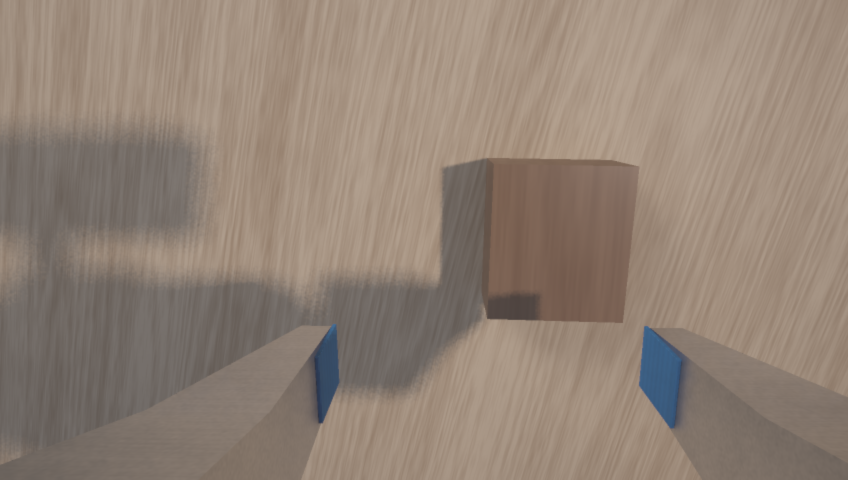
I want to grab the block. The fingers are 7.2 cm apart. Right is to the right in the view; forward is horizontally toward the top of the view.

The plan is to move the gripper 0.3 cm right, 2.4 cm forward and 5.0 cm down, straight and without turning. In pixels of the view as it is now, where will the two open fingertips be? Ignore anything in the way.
[375, 218] and [600, 217]

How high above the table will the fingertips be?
1.9 cm

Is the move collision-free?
No.

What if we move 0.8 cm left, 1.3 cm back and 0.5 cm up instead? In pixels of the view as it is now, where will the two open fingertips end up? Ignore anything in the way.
[302, 411] and [610, 415]

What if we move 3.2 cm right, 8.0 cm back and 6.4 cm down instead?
[460, 472] and [645, 475]

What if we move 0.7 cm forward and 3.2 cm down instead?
[359, 284] and [602, 285]

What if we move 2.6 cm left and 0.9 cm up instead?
[217, 368] and [536, 371]
